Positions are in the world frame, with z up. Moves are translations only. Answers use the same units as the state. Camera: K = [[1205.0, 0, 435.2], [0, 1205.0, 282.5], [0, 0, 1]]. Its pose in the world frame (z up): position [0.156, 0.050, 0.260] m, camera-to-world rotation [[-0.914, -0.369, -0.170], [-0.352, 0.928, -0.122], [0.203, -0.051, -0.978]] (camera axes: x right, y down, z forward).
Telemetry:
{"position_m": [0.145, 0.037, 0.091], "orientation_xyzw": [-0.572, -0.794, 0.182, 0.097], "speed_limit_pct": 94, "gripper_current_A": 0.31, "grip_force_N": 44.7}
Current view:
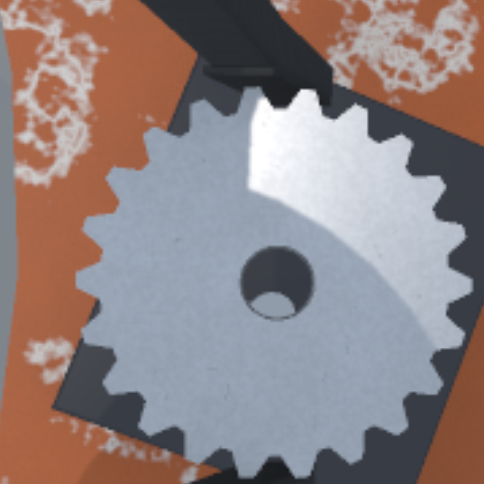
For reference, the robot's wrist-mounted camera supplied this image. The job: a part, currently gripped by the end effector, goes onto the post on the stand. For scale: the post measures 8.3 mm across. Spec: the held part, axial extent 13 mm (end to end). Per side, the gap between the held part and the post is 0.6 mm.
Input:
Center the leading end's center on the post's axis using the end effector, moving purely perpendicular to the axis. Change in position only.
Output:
[-0.004, 0.002, 0.000]

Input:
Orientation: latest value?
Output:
[-0.572, -0.794, 0.182, 0.097]
